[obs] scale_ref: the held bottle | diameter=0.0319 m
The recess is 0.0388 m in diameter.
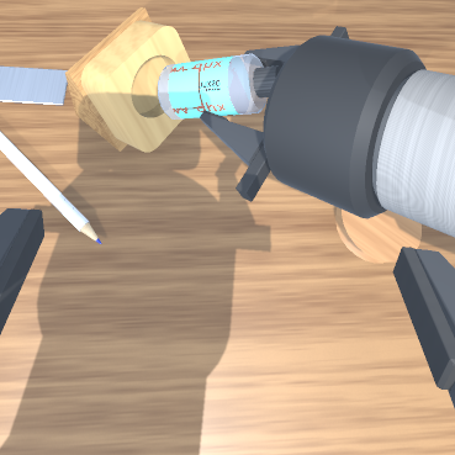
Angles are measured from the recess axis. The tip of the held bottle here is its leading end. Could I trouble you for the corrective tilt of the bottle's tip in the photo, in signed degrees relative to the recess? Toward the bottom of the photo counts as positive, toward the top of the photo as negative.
-21°

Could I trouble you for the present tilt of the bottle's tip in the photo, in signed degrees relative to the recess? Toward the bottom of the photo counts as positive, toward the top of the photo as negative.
+21°

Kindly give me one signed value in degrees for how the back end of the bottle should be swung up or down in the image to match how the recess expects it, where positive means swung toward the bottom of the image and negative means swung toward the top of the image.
+21°

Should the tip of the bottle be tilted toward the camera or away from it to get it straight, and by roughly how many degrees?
Away from the camera, 11°
